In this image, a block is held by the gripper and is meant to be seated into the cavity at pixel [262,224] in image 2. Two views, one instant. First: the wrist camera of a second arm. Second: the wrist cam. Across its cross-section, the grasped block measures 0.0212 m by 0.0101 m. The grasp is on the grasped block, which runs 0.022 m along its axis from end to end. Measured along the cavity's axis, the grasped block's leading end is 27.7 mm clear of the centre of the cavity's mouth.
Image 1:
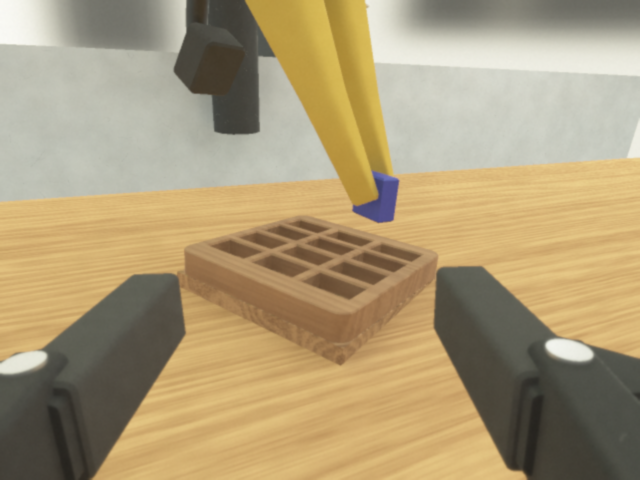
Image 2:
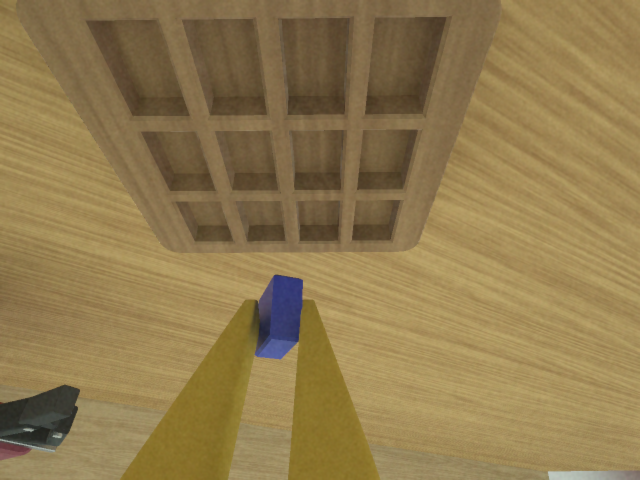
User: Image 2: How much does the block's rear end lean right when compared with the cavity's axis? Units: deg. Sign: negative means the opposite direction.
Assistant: 0
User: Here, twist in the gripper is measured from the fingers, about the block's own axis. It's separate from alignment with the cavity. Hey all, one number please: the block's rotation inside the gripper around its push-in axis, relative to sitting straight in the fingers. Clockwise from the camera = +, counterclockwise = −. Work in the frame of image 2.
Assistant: 21°
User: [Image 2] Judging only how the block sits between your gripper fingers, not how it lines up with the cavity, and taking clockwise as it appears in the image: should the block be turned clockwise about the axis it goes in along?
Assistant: No
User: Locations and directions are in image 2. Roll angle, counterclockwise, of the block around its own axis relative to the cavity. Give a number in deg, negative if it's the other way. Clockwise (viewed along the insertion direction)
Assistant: -21
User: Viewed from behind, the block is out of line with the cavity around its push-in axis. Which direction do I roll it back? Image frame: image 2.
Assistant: Counterclockwise
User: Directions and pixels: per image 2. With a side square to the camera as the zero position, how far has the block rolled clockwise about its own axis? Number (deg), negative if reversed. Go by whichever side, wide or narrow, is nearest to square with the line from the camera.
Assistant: +14
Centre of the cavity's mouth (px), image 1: (357, 271)
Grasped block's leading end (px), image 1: (372, 217)
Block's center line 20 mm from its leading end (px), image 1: (377, 178)
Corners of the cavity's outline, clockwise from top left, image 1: (326, 267), (343, 260), (388, 274), (372, 284)
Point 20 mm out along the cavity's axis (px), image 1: (361, 234)
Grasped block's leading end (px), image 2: (280, 288)
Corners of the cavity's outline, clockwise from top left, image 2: (234, 202), (279, 202), (285, 242), (246, 243)
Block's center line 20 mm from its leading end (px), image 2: (276, 343)
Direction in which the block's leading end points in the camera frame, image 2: [0.00, -0.84, 0.54]
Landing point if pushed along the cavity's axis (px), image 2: (283, 224)
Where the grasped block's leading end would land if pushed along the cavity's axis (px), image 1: (365, 267)
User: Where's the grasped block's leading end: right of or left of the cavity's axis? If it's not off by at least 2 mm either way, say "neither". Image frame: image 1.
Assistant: Right
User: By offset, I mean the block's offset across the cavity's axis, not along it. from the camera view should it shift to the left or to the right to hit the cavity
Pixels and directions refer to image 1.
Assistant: to the left
